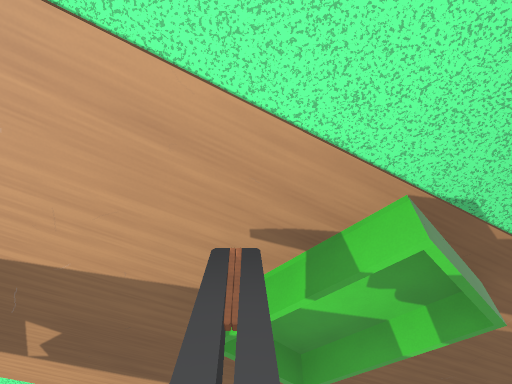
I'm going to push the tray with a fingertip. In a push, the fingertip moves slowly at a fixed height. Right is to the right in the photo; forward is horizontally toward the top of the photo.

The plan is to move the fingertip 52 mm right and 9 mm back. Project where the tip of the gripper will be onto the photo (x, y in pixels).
[365, 266]

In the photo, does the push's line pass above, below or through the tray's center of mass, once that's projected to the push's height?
Above it

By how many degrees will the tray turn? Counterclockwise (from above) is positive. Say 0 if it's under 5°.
-19
